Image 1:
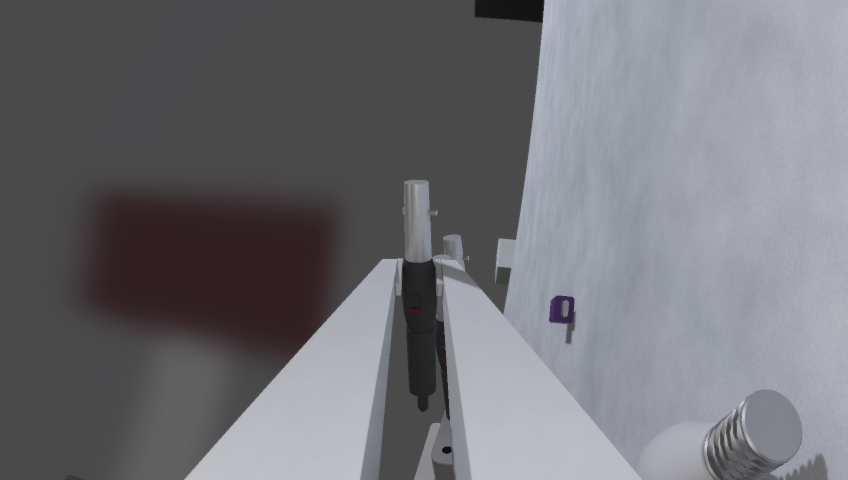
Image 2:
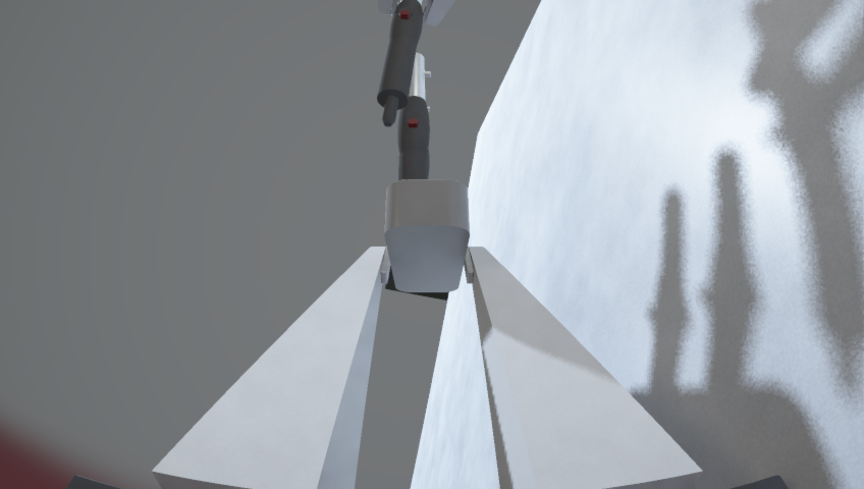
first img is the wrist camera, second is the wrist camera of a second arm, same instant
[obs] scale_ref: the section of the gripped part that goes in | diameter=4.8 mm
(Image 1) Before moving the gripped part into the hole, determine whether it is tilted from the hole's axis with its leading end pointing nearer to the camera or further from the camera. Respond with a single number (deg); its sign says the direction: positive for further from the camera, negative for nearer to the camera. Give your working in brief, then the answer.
If it were straight, the gripped part would be seen about 49° from end-on
It's seen about 50° from end-on
Its tail end leans 50 - 49 = 1° further from the camera, so its leading end points nearer to the camera
So: -1
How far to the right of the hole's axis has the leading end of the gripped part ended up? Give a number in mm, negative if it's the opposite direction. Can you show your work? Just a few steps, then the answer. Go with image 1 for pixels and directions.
Leading end at (423, 409), hole at (447, 449)
Gap along the axis ≈ 27.3 mm
Pushed straight in, it lands at (429, 450)
Its miss has a component of 17.2 px to the left
Scale that way ≈ 2.09 px/mm
Offset = 17.2 / 2.09 = 8.2 mm
So: -8.2
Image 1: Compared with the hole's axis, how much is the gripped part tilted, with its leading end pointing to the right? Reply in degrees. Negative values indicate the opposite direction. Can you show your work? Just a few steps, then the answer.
Leading end at (423, 409)
50 mm back along its center line: (420, 311)
If it were straight, that would be at (408, 313)
The difference has a component of 12.2 px to the right
At about 2.57 px/mm, that's 12.2 / 2.57 = 4.7 mm
Its tail end leans asin(4.7 / 50) = 5° that way, so its leading end points to the left
So: -5
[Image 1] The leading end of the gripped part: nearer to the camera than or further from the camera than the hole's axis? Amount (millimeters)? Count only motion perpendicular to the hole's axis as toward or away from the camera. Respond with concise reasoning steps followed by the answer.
Image 1: leading end at (423, 409), hole at (447, 449)
Image 2: leading end at (388, 124), hole at (409, 193)
Let g be the gap along the axis, d the offset away from image 1's camera, and s the offset to the right in image 1
s ≈ -8.2 mm
In image 1 it looks 19.4 mm out along the axis: 0.69 g + 0.72 d + 0.02 s = 19.4
In image 2 it looks 24.5 mm out along the axis: 0.87 g - 0.47 d - 0.14 s = 24.5
Solving: g = 27.4 mm, d = 1.0 mm
So: further, 1.0 mm
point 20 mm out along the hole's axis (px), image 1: (443, 420)
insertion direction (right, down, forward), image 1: [0.12, 0.93, 0.35]
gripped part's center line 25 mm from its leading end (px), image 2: (396, 76)
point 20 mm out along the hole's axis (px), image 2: (410, 143)
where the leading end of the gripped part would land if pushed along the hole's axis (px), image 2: (384, 191)
